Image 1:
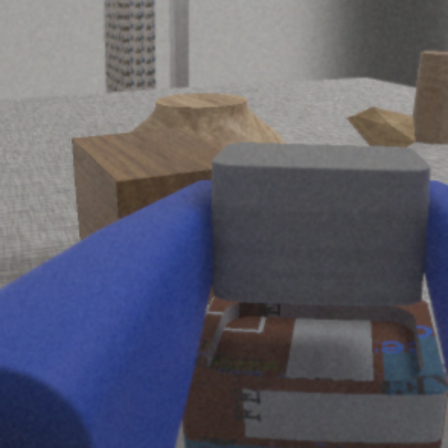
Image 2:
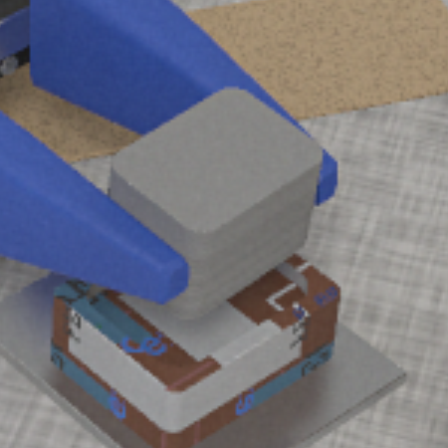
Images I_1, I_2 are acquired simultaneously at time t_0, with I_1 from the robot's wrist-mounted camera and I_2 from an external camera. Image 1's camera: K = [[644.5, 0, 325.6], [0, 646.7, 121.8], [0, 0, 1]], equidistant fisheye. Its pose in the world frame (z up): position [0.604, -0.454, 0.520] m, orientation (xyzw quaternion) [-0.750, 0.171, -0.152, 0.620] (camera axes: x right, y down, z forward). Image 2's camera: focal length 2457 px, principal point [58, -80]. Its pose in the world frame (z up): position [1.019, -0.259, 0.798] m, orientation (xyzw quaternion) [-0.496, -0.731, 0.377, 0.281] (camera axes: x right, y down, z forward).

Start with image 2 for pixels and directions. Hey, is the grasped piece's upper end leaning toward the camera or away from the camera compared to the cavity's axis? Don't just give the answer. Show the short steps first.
If it were straight, the grasped piece would be seen about 49° from end-on
It's seen about 45° from end-on
Its upper end leans 49 - 45 = 4° toward the camera, so its lower end points away from the camera
=> Toward
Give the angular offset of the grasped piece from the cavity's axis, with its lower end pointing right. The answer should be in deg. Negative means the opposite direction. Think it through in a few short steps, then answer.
Lower end at [204, 243]
20 mm back along its center line: [215, 172]
If it were straight, that would be at [211, 167]
The difference has a component of 5.0 px right
At about 5.09 px/mm, that's 5.0 / 5.09 = 1.0 mm
Its upper end leans asin(1.0 / 20) = 3° that way, so its lower end points left
=> -3
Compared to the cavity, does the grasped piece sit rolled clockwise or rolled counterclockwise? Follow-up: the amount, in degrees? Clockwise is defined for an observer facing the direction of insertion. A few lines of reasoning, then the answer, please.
Across its lower end, its midline runs from [156, 207] to [252, 281]
Matched to the cavity, that would run from [159, 205] to [250, 283]
So it's rolled about 3° counterclockwise
=> Counterclockwise, 3°
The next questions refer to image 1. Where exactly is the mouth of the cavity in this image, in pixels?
[316, 337]
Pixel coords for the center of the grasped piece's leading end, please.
[317, 278]
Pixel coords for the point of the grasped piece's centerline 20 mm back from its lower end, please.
[320, 176]
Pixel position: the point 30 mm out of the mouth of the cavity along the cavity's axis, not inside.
[318, 194]
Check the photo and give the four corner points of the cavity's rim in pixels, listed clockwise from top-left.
[228, 299], [412, 306], [426, 380], [199, 371]
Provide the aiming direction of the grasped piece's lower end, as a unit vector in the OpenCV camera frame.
[-0.03, 0.99, 0.11]
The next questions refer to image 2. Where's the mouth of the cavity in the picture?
[198, 290]
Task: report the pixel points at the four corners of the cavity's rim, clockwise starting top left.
[74, 293], [218, 211], [320, 287], [175, 375]
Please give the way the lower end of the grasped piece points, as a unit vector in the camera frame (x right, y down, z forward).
[-0.08, 0.79, 0.61]
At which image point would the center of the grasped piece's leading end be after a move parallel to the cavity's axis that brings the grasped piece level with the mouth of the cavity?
[199, 291]
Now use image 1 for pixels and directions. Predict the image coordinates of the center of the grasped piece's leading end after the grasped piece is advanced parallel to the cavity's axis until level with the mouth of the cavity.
[316, 336]
